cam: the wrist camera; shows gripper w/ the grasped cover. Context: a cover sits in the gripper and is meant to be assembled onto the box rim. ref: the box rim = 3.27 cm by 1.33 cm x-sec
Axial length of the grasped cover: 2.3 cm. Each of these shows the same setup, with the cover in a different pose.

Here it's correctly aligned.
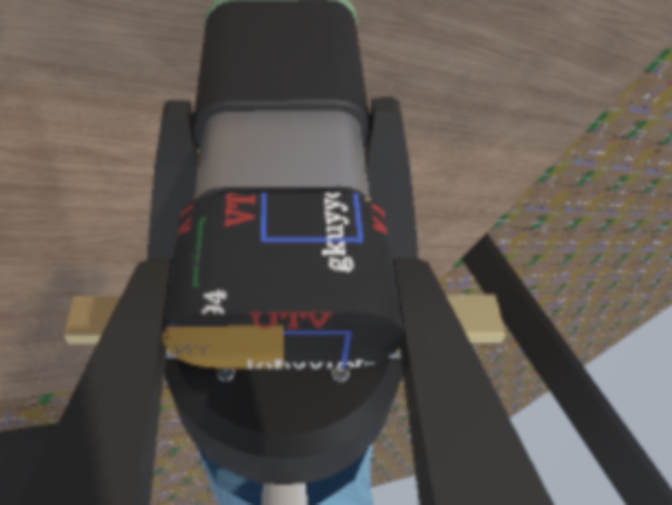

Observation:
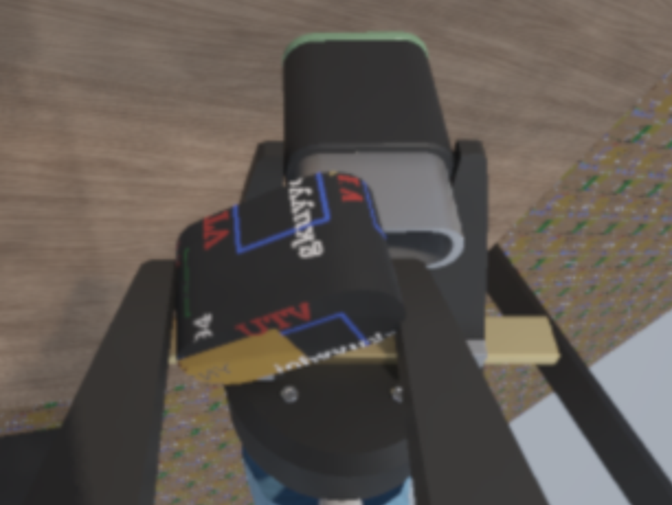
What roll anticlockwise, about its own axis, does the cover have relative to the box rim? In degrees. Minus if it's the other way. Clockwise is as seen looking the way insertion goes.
25
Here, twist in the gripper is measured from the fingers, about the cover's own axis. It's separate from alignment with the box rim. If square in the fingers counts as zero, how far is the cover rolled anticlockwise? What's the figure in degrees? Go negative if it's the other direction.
25
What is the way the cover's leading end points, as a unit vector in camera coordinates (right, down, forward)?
[-0.09, -0.77, 0.64]

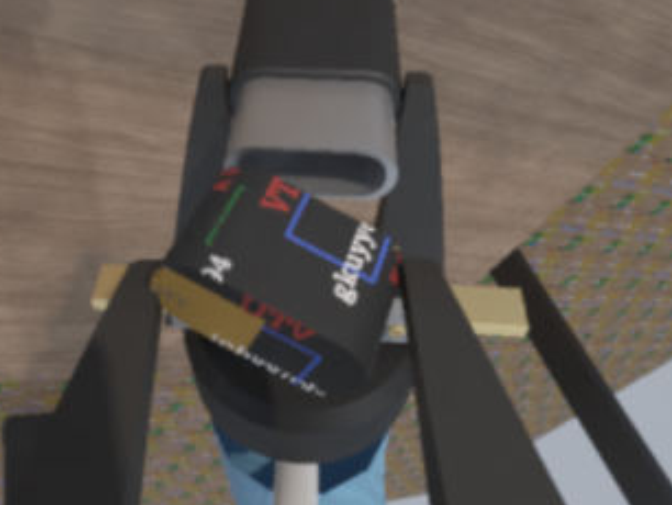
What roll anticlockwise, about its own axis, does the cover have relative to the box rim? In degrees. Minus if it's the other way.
-19
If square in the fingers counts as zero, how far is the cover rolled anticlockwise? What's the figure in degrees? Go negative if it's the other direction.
-19
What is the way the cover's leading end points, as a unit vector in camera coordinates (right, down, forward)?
[0.38, -0.69, 0.62]

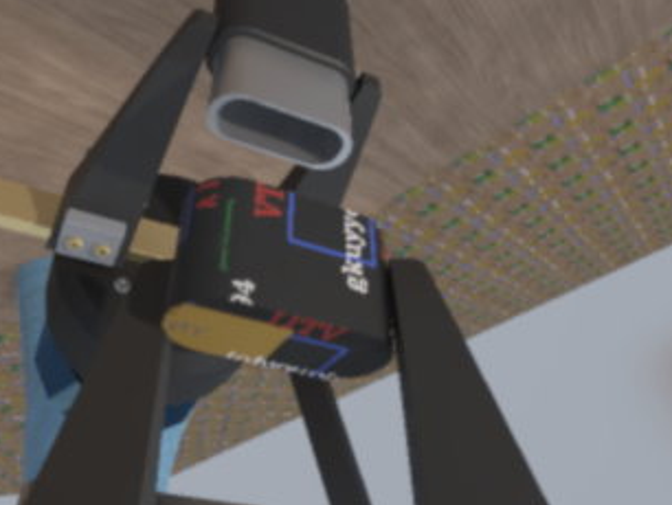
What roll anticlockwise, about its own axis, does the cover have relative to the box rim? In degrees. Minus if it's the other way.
0
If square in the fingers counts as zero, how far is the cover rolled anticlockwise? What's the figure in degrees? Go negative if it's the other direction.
-24
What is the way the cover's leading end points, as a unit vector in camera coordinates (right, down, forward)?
[0.05, -0.79, 0.62]

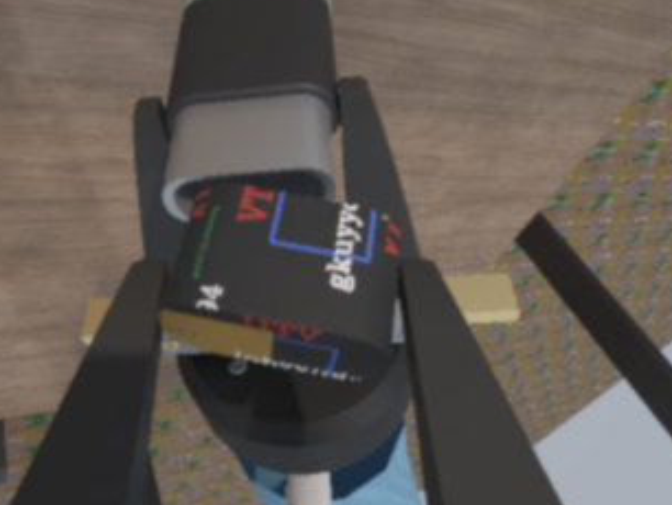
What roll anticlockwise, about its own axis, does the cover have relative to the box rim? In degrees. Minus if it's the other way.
-10
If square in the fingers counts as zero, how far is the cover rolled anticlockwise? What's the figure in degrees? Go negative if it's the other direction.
-3
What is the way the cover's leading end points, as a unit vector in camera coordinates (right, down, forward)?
[0.20, -0.81, 0.55]

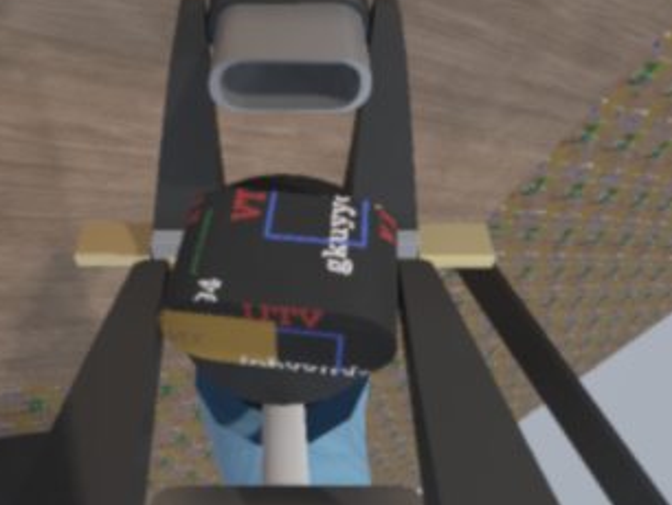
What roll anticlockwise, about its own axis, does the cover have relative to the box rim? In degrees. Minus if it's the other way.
2
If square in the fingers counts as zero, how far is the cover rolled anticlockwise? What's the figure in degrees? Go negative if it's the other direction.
1
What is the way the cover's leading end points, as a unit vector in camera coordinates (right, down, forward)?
[0.14, -0.73, 0.66]

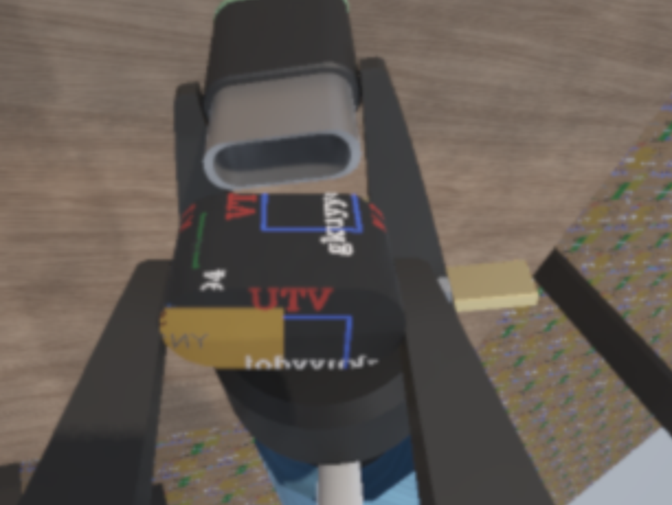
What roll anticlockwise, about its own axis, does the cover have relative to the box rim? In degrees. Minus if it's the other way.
-8
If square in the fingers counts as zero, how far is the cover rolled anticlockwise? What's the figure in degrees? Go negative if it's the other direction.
0
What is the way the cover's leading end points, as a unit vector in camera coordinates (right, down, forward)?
[0.02, -0.62, 0.79]

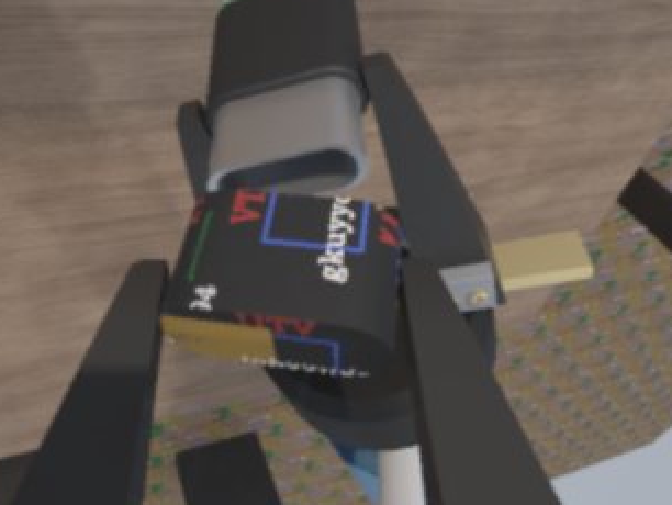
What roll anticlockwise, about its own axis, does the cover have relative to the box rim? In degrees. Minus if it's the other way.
-13
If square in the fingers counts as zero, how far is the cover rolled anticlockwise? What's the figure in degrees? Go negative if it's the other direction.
5
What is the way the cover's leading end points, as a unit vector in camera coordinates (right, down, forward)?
[0.19, -0.79, 0.58]
